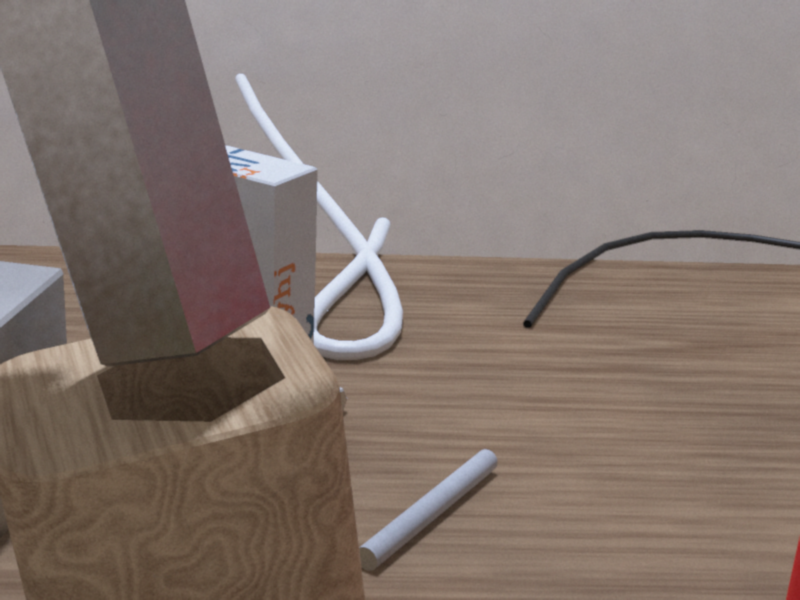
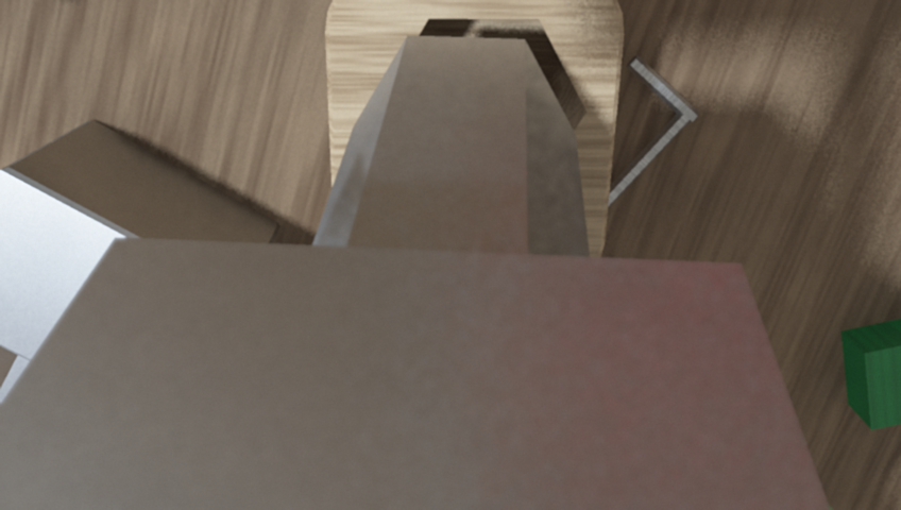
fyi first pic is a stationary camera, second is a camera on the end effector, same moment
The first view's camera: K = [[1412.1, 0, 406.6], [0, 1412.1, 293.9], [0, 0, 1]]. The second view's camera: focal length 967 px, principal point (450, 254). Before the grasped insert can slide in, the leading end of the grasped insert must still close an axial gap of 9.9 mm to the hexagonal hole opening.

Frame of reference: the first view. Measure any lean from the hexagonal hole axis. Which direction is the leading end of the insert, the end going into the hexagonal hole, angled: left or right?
right
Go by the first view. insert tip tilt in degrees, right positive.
6.7
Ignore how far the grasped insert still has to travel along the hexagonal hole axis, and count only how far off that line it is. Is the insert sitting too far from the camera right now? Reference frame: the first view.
Yes
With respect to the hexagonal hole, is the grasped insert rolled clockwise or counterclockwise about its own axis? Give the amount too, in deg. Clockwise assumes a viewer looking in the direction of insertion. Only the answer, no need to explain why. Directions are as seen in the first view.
0.0°
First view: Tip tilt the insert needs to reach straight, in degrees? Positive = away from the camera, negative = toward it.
+4.2°
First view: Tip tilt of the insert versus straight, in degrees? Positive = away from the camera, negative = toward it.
-4.2°
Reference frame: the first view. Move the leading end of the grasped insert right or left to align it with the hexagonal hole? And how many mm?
0 mm
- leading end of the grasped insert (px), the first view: (179, 325)
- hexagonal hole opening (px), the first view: (190, 376)
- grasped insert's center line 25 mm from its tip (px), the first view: (143, 208)
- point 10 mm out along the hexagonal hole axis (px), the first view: (182, 331)
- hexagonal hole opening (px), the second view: (481, 111)
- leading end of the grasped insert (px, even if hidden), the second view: (464, 127)
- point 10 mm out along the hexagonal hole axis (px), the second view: (484, 128)
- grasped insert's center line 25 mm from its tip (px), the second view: (456, 195)
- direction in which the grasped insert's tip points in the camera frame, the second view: [0.06, -0.53, 0.84]
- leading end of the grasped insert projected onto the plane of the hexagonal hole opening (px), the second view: (462, 110)
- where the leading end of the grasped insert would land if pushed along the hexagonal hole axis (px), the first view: (186, 368)
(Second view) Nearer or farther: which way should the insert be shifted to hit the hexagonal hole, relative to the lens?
Farther
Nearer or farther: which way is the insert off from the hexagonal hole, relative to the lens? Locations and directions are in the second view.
Nearer
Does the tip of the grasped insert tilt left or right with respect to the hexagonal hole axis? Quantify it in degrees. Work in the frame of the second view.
6.0° right
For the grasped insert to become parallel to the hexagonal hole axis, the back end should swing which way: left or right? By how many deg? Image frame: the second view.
6.0° right
